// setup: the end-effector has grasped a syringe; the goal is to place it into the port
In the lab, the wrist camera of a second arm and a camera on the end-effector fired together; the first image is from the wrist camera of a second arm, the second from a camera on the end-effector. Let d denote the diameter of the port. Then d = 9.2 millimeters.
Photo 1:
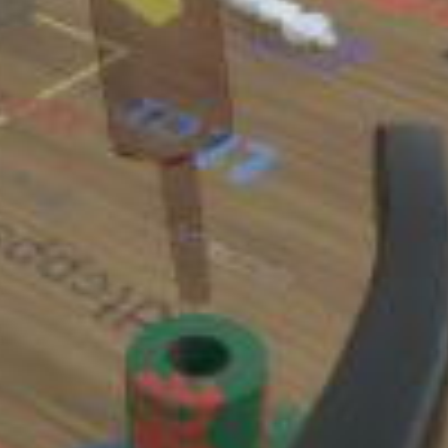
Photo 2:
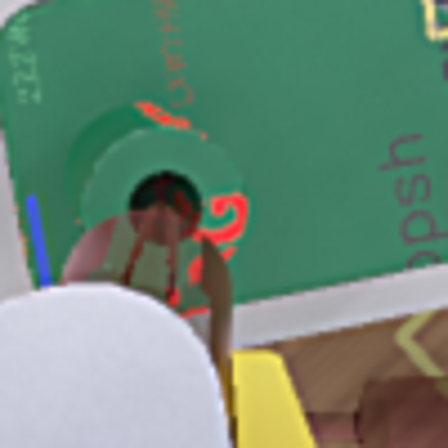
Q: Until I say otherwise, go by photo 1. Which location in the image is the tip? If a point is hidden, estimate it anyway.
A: (195, 299)

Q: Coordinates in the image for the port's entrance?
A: (197, 355)

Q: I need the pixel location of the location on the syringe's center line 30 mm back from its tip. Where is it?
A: (166, 94)

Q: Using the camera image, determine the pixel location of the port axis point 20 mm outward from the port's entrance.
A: (199, 234)

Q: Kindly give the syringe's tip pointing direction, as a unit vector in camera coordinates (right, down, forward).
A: [0.14, 0.97, 0.21]

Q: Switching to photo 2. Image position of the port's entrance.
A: (165, 208)

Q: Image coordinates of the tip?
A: (160, 222)

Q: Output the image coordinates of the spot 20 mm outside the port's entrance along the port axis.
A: (194, 240)

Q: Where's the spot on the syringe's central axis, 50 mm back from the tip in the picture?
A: (126, 401)

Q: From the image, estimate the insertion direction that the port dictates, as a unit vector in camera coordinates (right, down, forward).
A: [-0.13, -0.12, 0.98]

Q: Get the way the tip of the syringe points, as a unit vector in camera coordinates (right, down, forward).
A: [0.07, -0.23, 0.97]

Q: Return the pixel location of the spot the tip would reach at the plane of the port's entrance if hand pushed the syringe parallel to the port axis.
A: (150, 210)

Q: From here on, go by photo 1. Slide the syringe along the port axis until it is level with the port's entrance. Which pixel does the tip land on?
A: (195, 347)

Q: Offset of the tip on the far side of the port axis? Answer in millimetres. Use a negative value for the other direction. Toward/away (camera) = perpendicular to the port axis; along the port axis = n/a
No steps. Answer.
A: 1.8

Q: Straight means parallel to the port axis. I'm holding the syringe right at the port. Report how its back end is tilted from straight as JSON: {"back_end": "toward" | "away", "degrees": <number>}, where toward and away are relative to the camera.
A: {"back_end": "away", "degrees": 11}

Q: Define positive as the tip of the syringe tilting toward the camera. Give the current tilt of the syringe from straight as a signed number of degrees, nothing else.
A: 11

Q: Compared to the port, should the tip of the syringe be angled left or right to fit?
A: Left.

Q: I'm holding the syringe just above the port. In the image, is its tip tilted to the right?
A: Yes
